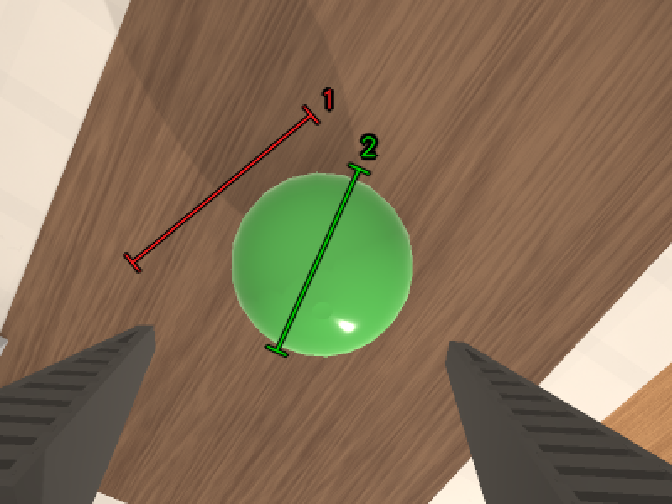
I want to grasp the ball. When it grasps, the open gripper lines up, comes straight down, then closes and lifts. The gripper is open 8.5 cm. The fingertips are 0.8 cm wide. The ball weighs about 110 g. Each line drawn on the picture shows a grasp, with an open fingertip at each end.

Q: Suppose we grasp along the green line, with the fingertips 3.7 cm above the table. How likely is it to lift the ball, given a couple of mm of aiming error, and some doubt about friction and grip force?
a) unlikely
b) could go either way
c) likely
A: c
